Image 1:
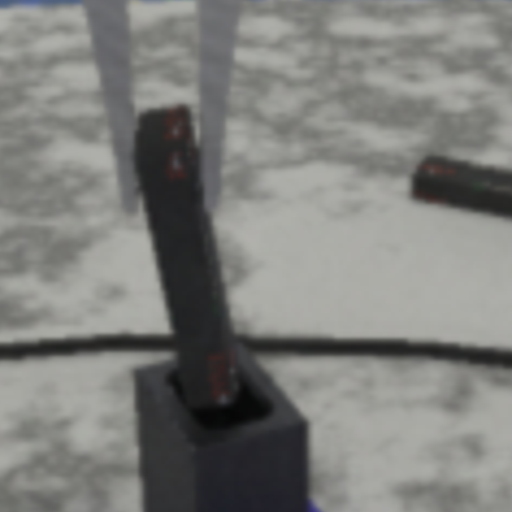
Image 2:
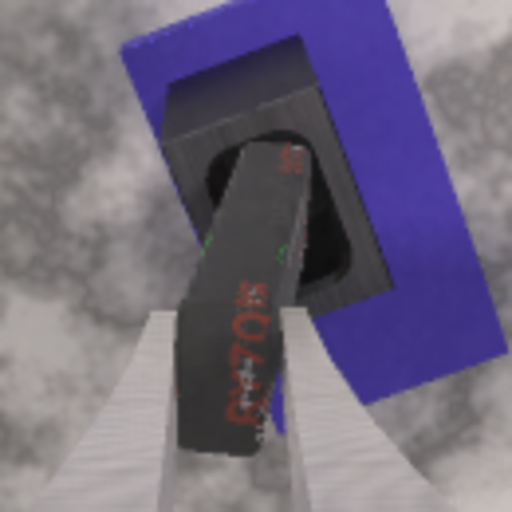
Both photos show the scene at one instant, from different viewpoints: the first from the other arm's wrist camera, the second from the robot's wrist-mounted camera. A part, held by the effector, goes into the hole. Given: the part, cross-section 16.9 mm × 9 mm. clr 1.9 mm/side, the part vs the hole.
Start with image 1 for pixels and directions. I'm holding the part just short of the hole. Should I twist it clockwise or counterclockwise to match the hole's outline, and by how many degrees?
Counterclockwise, 24.9 degrees.

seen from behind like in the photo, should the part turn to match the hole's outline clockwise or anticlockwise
anticlockwise

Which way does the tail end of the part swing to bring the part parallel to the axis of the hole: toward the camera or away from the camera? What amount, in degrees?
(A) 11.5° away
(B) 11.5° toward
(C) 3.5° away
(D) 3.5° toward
C

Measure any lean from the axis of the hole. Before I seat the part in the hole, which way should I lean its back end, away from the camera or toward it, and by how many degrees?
Away from the camera, by 3.5 degrees.

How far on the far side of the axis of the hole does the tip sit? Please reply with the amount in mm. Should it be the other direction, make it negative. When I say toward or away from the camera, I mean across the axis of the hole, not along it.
2

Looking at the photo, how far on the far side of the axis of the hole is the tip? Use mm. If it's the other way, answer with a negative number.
2

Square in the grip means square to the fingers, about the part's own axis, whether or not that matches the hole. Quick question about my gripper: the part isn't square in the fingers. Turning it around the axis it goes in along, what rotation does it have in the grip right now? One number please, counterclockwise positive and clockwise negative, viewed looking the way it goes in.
-5.0°

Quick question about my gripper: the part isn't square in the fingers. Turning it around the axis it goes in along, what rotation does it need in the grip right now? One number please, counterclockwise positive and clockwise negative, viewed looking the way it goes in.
5.0°
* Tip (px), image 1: x=213, y=379
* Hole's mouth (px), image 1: x=219, y=393
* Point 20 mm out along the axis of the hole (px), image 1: x=216, y=295
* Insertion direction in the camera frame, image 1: [0.01, 0.78, 0.63]
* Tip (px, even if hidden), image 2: x=273, y=204
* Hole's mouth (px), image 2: x=280, y=218
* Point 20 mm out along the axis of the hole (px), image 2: x=287, y=267
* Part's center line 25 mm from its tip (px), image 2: x=251, y=277
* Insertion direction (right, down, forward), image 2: [0.00, -0.35, 0.94]
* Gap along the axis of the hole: 1 mm
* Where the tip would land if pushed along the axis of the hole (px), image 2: x=272, y=201
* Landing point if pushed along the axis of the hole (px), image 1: x=213, y=386

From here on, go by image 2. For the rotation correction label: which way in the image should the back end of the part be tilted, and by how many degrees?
Right, 8.5°

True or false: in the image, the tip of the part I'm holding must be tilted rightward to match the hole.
False

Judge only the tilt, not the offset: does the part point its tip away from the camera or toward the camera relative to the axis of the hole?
Toward

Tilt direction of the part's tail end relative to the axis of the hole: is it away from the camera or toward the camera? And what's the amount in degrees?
Away, 2.1°
